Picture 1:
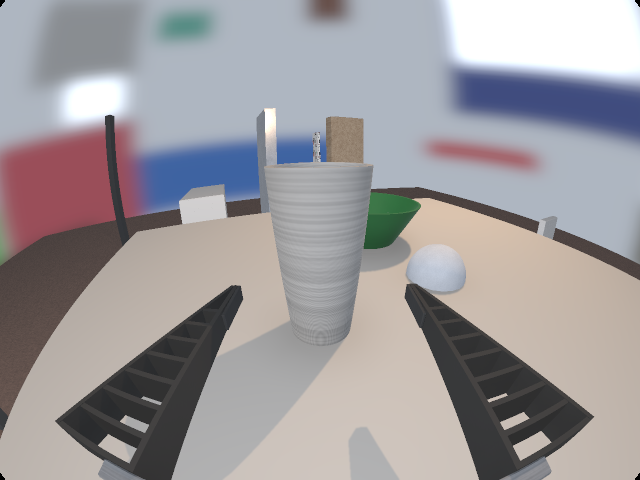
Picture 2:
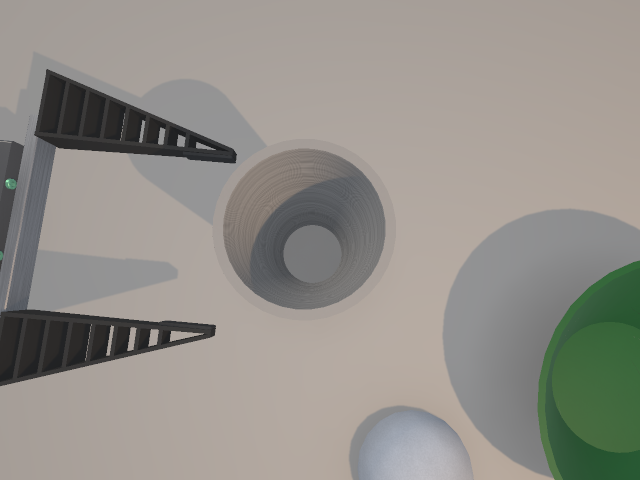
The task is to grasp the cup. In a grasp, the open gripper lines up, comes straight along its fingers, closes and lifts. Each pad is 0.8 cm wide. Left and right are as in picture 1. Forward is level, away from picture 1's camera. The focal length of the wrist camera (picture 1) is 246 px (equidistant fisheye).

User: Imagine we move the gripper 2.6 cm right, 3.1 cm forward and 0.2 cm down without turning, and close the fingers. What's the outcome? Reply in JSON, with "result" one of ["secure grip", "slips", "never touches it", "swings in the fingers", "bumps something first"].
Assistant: {"result": "bumps something first"}
